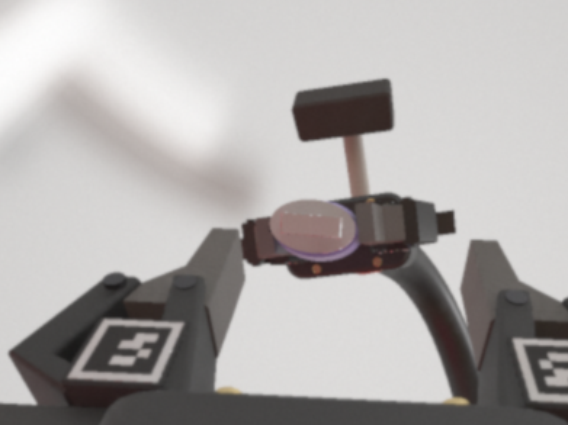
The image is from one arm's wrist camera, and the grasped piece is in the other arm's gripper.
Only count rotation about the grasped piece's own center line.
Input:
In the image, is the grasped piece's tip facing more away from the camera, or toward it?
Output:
Toward
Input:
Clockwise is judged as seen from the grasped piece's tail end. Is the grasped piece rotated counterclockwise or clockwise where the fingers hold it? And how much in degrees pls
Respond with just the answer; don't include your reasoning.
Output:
Counterclockwise, 12 degrees
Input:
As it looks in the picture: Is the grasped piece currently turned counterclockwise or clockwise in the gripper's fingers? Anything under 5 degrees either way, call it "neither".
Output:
Clockwise
